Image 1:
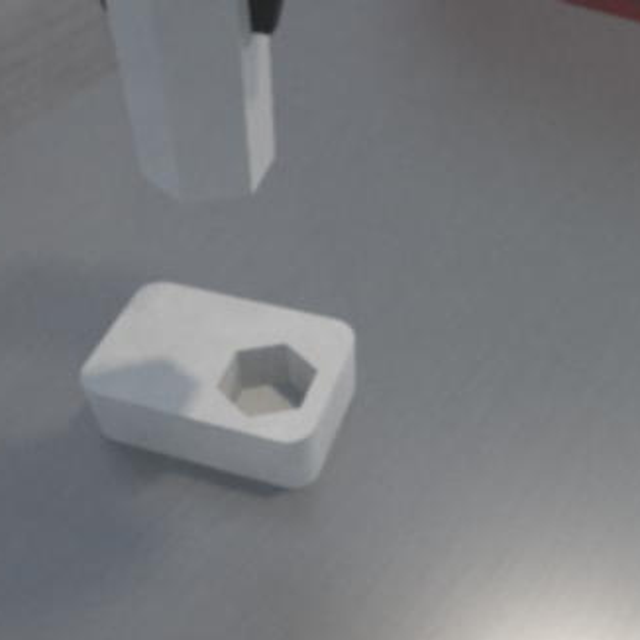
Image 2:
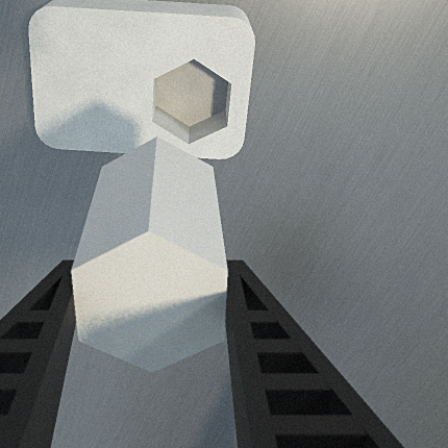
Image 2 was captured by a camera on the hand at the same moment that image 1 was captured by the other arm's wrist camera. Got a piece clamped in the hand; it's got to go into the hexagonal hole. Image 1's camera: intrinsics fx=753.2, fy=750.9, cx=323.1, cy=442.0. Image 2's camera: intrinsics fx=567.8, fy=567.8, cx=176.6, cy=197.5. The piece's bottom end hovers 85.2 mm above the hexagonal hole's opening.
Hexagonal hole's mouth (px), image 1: [267, 378]
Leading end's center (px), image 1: [208, 165]
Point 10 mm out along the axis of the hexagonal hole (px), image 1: [264, 359]
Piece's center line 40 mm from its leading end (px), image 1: [188, 9]
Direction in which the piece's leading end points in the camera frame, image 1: [-0.01, 0.60, 0.80]
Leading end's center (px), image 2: [157, 195]
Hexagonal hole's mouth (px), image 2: [191, 103]
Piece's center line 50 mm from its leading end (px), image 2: [150, 300]
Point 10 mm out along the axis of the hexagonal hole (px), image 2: [190, 111]
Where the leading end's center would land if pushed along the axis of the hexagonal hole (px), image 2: [171, 102]
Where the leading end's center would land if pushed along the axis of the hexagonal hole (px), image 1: [246, 374]
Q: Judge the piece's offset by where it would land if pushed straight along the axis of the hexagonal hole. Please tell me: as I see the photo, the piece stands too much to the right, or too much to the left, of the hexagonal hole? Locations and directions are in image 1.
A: Too much to the left
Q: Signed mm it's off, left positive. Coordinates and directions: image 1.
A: 7.2 mm
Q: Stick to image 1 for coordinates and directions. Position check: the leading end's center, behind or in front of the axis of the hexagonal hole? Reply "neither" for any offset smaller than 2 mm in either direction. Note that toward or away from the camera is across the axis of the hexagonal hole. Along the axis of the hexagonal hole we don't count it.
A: Behind
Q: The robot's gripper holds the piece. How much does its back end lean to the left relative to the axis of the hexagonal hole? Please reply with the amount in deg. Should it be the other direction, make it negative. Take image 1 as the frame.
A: -2
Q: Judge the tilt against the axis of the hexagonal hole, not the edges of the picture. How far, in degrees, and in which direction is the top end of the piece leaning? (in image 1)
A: 2° to the right
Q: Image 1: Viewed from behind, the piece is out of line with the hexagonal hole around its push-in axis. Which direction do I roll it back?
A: Clockwise
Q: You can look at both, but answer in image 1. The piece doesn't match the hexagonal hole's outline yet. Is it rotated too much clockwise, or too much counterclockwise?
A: It's rotated too much counterclockwise.
